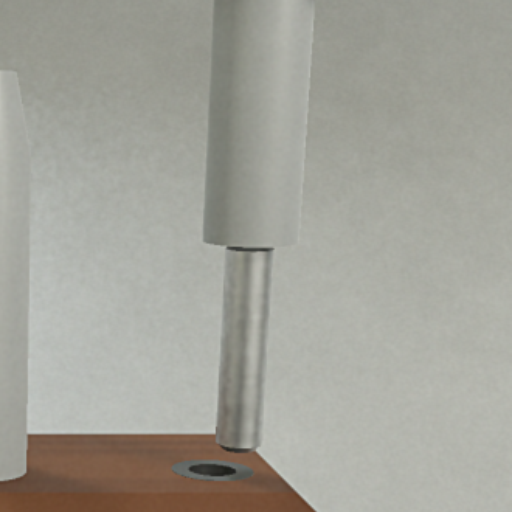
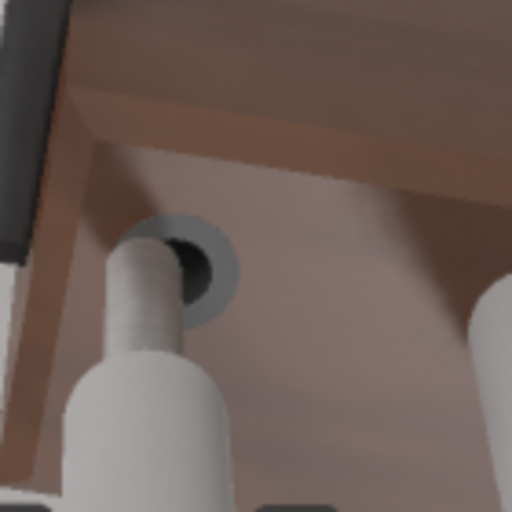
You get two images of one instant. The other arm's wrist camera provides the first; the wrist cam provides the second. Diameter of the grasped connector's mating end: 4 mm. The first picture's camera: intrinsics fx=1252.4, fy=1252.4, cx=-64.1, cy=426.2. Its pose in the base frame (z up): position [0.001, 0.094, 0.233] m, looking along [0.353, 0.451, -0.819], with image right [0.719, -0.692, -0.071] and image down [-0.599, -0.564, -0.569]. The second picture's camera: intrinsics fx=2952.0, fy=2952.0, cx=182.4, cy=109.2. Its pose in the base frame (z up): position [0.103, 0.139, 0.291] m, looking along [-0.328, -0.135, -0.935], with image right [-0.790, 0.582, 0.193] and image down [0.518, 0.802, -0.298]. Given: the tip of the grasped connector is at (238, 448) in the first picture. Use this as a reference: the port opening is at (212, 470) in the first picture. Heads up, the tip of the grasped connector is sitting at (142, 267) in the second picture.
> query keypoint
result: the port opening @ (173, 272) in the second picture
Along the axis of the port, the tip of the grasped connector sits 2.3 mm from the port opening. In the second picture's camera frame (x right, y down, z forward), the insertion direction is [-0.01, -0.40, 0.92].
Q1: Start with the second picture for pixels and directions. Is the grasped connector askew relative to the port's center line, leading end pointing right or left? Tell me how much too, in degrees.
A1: left, 1°
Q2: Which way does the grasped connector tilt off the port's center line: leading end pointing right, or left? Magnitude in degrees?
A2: left, 1°
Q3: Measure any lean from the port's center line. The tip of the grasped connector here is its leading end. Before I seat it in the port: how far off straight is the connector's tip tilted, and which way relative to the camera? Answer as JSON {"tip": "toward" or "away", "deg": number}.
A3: {"tip": "away", "deg": 2}
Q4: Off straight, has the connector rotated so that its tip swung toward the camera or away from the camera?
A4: Away from the camera
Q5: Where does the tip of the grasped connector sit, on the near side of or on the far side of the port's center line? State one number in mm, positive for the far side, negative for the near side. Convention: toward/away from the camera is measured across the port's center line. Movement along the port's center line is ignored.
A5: -1.5
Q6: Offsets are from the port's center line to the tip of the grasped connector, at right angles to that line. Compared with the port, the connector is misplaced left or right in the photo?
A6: Left
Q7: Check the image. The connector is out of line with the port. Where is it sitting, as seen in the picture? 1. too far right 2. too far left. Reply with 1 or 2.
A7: 2
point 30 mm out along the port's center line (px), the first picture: (230, 121)
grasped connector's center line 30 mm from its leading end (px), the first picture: (258, 92)
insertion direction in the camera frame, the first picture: [0.00, 0.97, 0.23]
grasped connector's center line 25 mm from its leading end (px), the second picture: (147, 495)
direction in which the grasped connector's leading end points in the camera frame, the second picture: [-0.02, -0.37, 0.93]
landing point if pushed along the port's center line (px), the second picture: (143, 248)
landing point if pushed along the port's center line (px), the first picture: (236, 473)
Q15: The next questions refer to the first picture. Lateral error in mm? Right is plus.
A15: 2.1 mm
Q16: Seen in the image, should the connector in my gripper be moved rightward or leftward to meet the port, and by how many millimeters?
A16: Leftward, 2.1 mm
